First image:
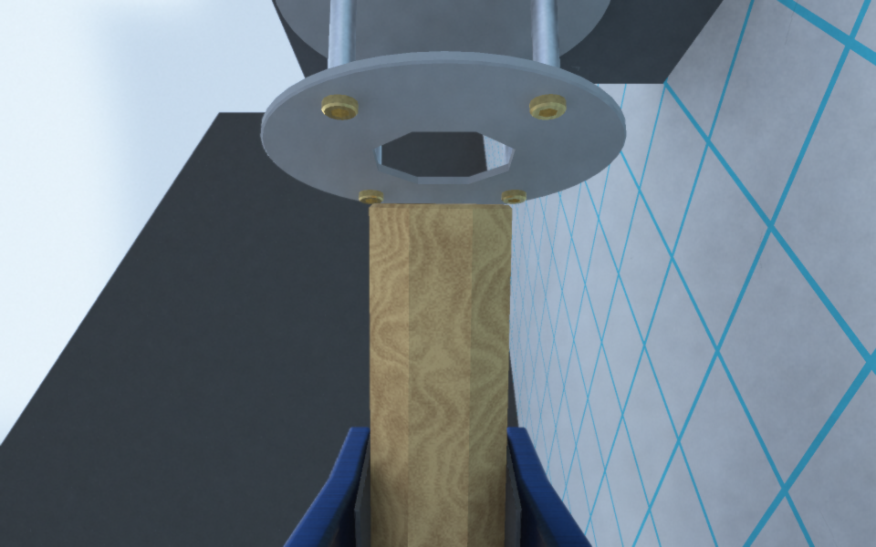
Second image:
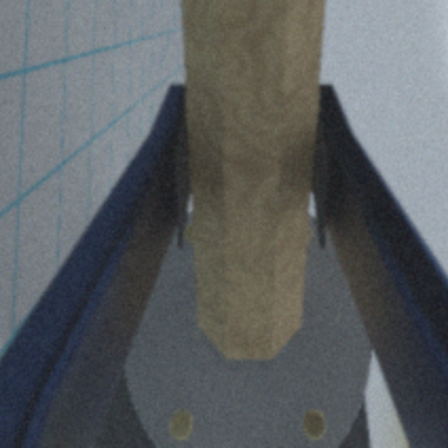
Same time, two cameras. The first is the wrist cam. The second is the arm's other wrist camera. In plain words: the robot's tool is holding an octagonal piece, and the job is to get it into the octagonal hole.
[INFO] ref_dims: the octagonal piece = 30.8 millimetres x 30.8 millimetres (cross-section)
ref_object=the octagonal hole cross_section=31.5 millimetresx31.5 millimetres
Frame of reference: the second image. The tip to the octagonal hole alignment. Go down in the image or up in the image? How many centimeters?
0.1 cm up
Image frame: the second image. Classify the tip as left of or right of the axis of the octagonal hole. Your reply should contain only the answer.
Right
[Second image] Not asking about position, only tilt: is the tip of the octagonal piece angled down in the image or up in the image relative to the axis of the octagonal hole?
Down
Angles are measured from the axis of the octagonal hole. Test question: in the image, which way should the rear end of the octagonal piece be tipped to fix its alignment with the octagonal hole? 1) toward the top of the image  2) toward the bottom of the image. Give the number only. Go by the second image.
2
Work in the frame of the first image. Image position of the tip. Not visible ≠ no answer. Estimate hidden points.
(440, 203)
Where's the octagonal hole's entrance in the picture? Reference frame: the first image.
(443, 160)
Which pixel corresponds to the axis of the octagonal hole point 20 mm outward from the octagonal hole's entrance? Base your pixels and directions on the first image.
(443, 244)
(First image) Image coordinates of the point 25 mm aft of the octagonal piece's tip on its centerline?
(439, 312)
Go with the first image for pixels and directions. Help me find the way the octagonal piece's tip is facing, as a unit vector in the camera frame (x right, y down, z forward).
[0.01, -0.99, -0.12]
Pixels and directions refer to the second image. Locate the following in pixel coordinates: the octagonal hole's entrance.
(247, 310)
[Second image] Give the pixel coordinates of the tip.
(249, 305)
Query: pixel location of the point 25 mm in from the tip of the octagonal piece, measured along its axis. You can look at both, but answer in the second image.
(250, 252)
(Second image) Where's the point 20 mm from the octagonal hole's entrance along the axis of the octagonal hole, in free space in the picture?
(247, 293)
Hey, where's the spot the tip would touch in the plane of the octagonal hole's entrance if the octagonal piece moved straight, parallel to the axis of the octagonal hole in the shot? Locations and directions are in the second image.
(249, 314)
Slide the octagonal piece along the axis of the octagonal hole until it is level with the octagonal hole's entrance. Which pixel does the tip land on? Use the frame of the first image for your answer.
(440, 158)
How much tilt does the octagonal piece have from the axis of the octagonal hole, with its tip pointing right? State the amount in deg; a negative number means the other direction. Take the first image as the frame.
1
